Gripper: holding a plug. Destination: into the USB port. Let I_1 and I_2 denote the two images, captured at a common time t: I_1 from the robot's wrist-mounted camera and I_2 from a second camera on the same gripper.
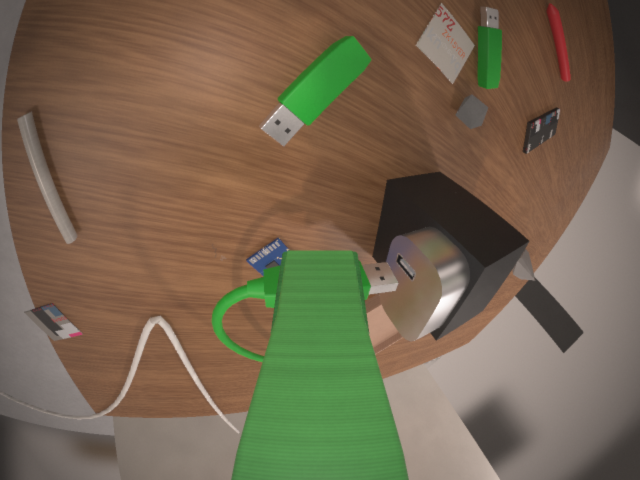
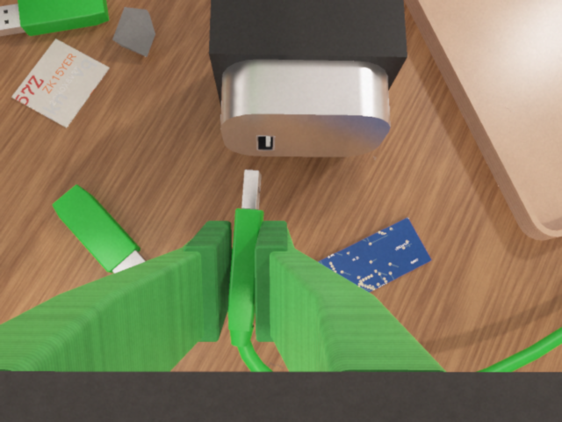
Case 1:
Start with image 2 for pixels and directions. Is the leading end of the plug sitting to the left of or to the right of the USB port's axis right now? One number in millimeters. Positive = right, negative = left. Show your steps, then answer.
Tip at (253, 172), USB port at (265, 143)
Gap along the axis ≈ 11.4 mm
Pushed straight in, it lands at (253, 138)
Its miss has a component of 11.8 px left
Scale that way ≈ 3.03 px/mm
Offset = 11.8 / 3.03 = 3.9 mm
So: -3.9
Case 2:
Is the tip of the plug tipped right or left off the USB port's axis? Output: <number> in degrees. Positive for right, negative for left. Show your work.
Tip at (253, 172)
30 mm back along its center line: (246, 265)
If it were straight, that would be at (251, 266)
The difference has a component of 6.2 px left
At about 3.21 px/mm, that's 6.2 / 3.21 = 1.9 mm
Its rear end leans asin(1.9 / 30) = 4° that way, so its tip points right
So: 4
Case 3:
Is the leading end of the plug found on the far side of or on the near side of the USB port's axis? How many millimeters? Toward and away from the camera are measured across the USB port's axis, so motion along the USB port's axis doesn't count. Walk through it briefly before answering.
Image 2: tip at (253, 172), USB port at (265, 143)
Image 1: tip at (391, 276), USB port at (405, 266)
Let g be the gap along the axis, d the offset away from image 2's camera, and s the offset to the right in image 2
s ≈ -3.9 mm
In image 2 it looks 9.1 mm out along the axis: 0.93 g + 0.36 d + 0.01 s = 9.1
In image 1 it looks 1.5 mm across the axis (down is positive): -0.84 d + 0.54 s = 1.5
Solving: g = 11.5 mm, d = -4.3 mm
So: near side, 4.3 mm
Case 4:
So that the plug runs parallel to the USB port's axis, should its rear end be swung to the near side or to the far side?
near side
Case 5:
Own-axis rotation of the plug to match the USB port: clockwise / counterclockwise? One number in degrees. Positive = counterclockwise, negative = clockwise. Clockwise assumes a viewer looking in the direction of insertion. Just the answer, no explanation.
-2
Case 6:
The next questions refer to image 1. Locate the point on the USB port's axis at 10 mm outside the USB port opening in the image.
(386, 273)
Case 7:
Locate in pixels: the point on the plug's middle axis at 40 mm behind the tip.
(289, 286)
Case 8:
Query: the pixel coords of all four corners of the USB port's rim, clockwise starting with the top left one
(398, 253), (415, 272), (412, 280), (396, 261)
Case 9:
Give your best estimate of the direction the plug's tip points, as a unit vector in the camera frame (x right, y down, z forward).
[0.98, -0.06, 0.19]
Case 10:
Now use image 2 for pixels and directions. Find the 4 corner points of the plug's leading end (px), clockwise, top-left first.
(244, 169), (259, 170), (261, 174), (248, 173)
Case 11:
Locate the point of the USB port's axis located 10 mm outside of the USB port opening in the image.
(265, 171)
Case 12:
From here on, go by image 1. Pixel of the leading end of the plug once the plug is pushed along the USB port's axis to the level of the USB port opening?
(413, 267)
